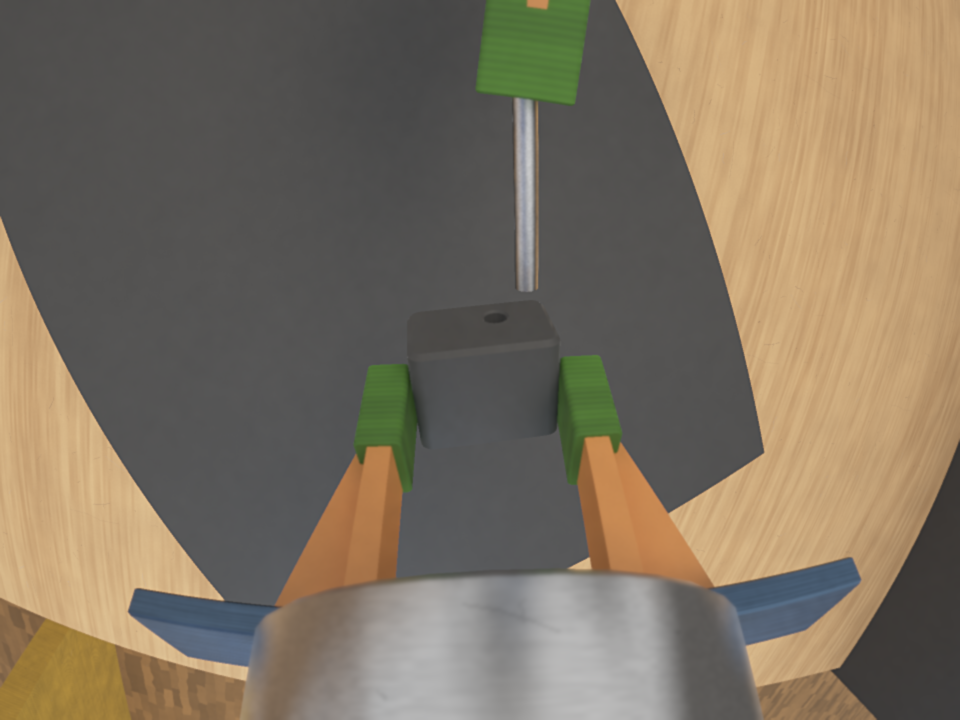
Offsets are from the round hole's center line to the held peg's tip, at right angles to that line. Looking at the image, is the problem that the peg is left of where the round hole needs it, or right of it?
It's right of it.

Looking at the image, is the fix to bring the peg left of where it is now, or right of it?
The fix is to bring it left.

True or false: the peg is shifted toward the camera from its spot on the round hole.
True

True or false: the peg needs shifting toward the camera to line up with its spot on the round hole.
False

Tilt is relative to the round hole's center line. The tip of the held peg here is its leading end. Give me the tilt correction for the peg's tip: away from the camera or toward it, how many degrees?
Away from the camera, 2°

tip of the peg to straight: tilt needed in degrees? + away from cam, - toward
+2°
